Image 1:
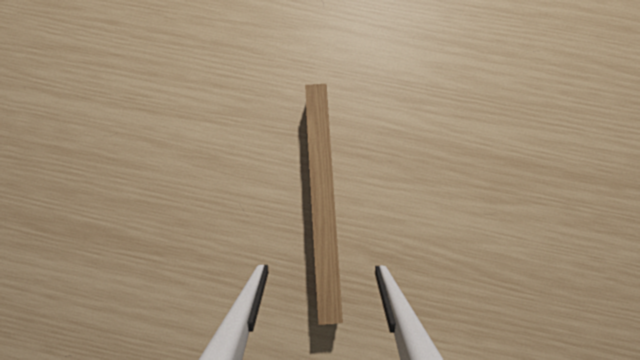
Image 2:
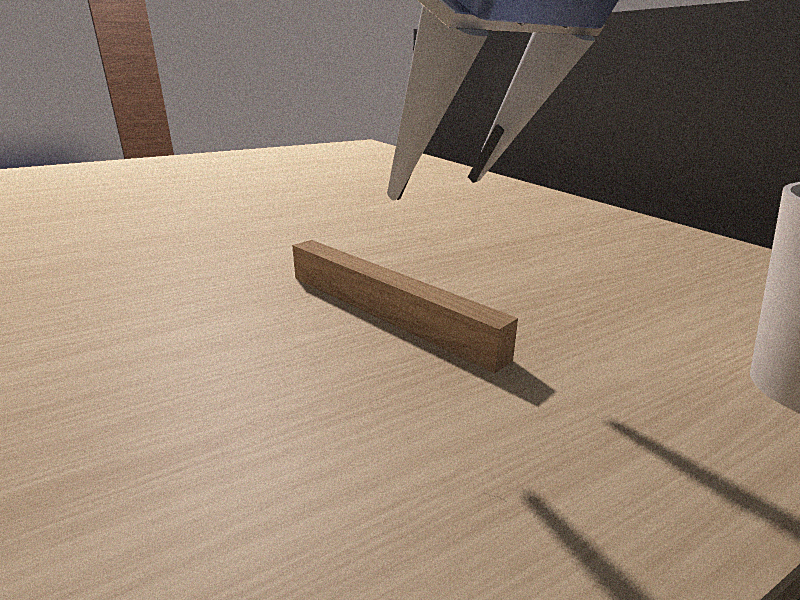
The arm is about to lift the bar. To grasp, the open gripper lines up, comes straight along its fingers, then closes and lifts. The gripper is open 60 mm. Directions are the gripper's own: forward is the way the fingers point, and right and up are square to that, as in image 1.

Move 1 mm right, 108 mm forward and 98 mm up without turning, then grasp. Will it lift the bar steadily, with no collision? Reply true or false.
false

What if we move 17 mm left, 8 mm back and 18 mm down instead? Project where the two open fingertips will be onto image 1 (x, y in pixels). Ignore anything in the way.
(238, 302) and (344, 303)

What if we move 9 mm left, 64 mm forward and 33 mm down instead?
(275, 248) and (347, 248)

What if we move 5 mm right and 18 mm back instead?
(271, 292) and (390, 293)
